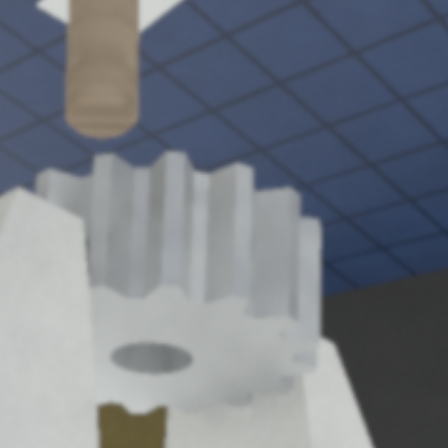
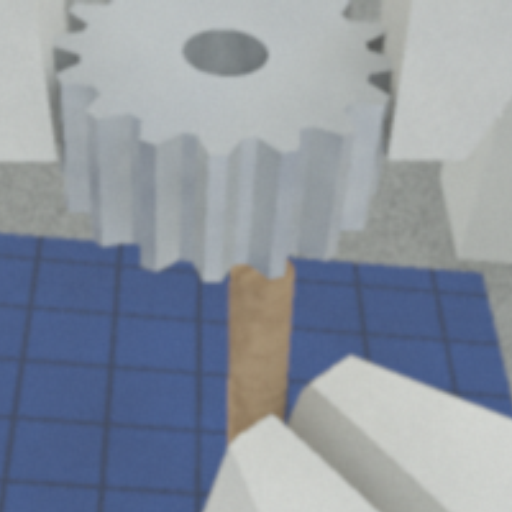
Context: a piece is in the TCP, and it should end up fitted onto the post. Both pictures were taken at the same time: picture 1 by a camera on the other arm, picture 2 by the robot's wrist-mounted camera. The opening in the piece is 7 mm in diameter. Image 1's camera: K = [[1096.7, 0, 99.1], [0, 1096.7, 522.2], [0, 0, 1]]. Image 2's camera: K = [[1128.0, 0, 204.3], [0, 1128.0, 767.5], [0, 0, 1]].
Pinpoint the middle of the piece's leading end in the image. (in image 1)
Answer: (157, 242)
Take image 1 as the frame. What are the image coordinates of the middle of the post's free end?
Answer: (101, 120)
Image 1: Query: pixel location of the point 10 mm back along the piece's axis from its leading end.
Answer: (151, 350)
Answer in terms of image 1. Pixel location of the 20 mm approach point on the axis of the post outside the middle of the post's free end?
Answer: (97, 336)
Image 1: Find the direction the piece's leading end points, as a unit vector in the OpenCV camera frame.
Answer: [0.06, -0.97, 0.23]
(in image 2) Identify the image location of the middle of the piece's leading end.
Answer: (218, 179)
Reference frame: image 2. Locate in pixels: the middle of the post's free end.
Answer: (262, 266)
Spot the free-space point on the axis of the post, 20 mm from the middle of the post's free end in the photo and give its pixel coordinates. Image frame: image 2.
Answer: (270, 53)
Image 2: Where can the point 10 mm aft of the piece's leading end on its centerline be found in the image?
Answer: (225, 62)
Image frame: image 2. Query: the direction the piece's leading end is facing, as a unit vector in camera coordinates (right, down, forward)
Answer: [-0.04, 0.50, 0.87]
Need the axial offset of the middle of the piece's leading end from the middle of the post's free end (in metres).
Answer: 0.0108 m
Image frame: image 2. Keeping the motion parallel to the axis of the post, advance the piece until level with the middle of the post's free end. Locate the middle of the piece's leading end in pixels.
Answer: (218, 285)
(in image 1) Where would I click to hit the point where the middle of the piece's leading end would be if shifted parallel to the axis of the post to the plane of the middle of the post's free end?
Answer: (157, 128)
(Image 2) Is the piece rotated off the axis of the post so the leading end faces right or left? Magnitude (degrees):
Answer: left, 3°
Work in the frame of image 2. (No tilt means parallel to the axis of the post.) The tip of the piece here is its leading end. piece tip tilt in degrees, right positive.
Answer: -3
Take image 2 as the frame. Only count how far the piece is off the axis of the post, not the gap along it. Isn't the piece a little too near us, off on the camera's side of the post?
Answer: Yes
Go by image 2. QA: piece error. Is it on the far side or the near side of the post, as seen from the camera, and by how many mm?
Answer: Near side, 2.9 mm
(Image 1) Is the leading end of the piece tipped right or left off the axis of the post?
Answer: right
